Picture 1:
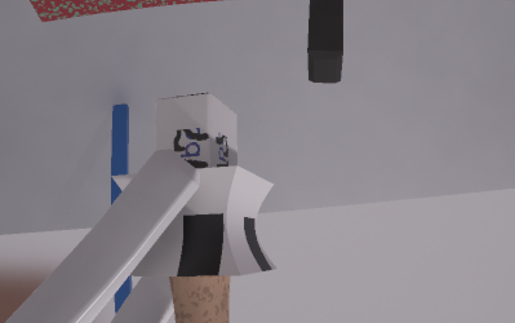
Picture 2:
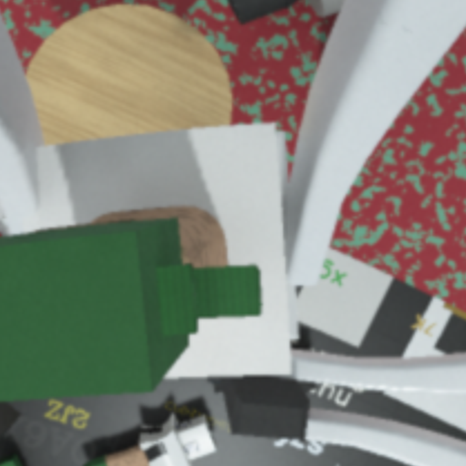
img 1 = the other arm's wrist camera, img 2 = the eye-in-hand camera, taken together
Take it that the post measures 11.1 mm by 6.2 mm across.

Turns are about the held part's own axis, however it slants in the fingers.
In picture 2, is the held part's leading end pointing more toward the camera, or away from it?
away
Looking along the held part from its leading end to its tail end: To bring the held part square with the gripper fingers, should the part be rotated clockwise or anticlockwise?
anticlockwise
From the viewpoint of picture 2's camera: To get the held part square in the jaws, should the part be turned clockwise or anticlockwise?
clockwise
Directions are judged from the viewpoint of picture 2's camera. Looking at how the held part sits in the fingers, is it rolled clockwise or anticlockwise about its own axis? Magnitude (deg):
5° anticlockwise
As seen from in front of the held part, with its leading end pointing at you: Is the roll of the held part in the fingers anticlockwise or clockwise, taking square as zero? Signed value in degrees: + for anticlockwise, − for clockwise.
-5
